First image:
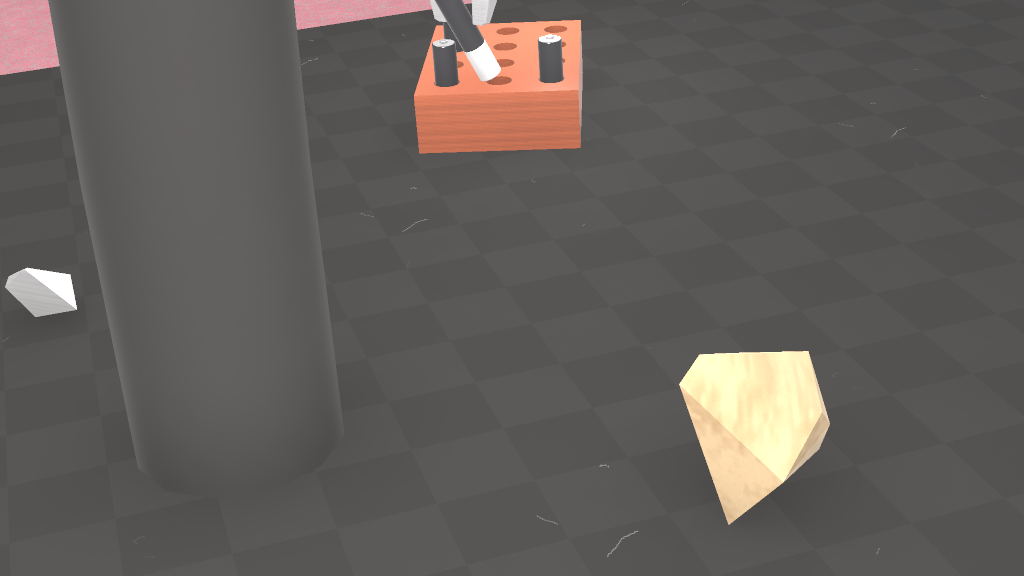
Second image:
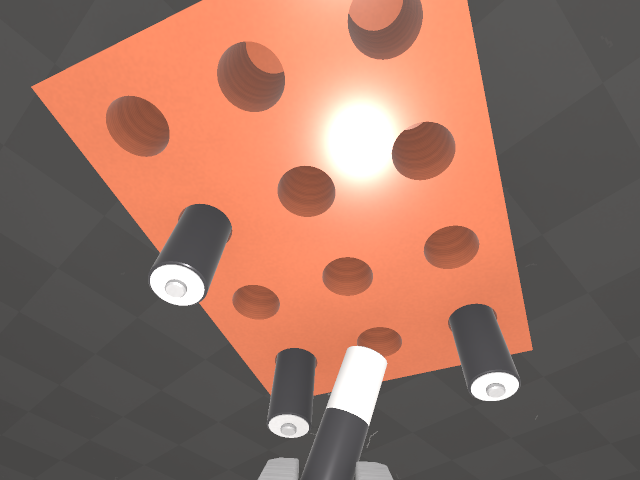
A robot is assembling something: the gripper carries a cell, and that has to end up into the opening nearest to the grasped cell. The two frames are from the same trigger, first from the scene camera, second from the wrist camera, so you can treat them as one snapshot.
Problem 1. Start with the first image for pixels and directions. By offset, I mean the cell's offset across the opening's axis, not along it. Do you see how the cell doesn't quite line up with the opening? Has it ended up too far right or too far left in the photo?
It's ended up too far left.
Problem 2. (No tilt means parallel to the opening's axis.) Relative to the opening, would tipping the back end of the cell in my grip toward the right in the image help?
Yes
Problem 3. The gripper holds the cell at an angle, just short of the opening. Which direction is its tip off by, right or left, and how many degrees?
Right, 23.7 degrees
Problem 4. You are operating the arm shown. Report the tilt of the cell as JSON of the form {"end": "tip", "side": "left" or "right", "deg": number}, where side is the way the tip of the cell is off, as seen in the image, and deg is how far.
{"end": "tip", "side": "right", "deg": 23.7}
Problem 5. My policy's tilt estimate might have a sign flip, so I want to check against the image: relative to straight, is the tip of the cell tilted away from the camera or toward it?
The tip is tilted away from the camera.
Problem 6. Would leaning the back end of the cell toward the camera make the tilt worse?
Yes
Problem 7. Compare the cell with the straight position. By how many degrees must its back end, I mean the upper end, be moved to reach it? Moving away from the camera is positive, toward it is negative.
+5.8°
